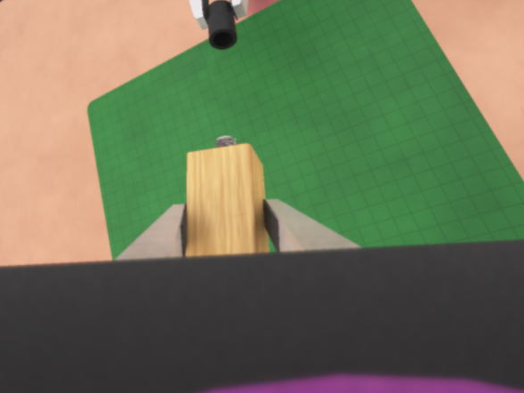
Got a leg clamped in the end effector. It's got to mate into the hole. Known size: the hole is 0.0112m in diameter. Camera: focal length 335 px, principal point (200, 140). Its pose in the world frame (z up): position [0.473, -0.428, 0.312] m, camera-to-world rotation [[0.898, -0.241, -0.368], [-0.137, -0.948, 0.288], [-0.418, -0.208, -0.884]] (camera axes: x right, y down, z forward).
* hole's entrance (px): (223, 39)
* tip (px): (225, 140)
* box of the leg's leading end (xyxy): [216, 135, 235, 144]
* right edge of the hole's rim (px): (233, 38)
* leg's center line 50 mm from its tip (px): (229, 244)
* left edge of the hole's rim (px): (213, 40)
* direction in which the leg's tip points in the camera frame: [0.00, -0.90, 0.44]
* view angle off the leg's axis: 64°
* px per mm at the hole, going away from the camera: 1.3
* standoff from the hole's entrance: 6.03 cm
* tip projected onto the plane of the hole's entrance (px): (217, 49)

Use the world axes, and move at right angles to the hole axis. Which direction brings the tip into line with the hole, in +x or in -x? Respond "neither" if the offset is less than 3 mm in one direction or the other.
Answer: +x

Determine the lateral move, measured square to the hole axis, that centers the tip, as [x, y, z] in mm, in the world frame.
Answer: [5.6, 1.2, 5.4]

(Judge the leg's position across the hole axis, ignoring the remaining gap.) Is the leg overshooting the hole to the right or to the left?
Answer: left

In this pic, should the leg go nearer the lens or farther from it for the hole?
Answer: Nearer

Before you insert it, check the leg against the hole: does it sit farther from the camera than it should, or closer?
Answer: Farther

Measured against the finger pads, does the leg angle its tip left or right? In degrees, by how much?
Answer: right, 3°

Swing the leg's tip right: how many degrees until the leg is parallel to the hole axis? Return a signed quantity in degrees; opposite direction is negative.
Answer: -3

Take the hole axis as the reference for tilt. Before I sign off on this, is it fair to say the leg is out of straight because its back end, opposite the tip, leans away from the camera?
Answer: Yes

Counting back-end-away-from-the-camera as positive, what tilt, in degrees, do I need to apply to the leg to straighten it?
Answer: -2 degrees

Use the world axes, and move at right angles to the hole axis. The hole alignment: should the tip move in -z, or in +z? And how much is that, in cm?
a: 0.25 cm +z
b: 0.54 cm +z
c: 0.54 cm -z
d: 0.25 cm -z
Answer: b

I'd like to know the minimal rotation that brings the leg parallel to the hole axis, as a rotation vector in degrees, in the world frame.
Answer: [-1, 1, 3]
